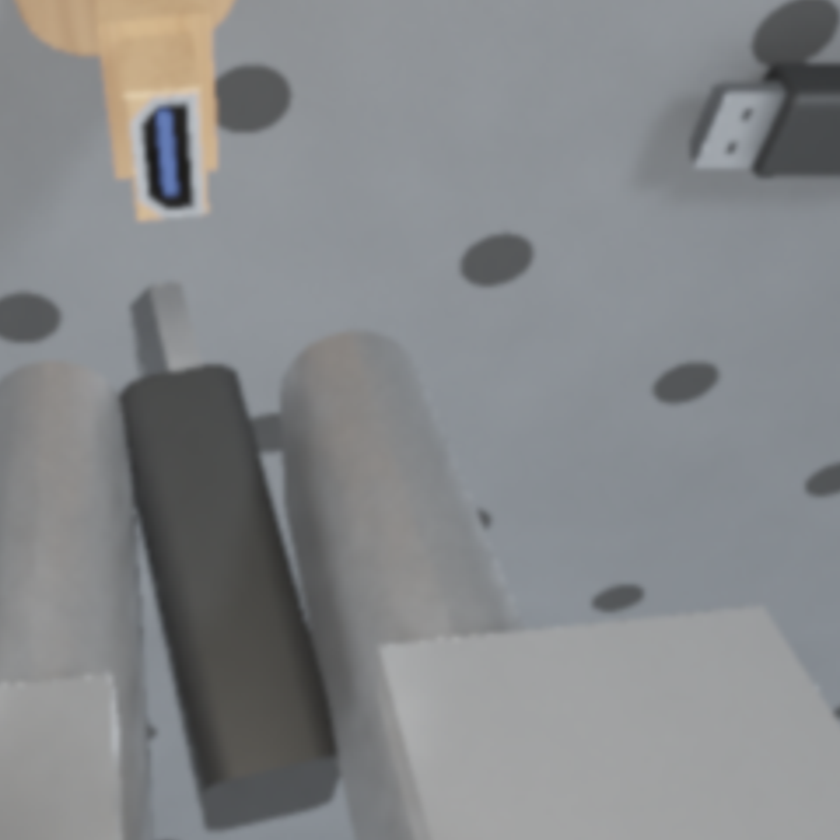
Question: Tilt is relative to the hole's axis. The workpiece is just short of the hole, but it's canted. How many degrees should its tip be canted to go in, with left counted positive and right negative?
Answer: -6.7°

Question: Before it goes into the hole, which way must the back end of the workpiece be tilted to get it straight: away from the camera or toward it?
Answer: The back end must be tilted 10.0° toward the camera.

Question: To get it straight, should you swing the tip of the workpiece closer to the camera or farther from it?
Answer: farther

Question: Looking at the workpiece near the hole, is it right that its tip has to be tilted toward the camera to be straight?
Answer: No

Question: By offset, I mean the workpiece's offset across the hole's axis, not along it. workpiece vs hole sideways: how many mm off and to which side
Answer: 2.8 mm, left

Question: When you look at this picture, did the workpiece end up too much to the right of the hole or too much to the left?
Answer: left

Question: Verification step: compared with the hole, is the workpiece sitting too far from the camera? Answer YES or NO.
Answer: NO

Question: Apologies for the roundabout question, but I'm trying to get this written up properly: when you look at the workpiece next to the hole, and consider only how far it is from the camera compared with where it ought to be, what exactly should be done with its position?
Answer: Move it farther from the camera

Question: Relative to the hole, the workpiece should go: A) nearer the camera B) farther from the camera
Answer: B
